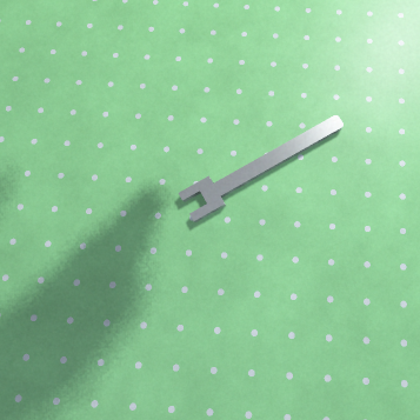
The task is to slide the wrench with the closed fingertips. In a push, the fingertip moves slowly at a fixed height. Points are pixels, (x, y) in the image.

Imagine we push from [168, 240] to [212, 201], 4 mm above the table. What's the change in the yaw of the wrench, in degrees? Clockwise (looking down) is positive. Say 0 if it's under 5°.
0
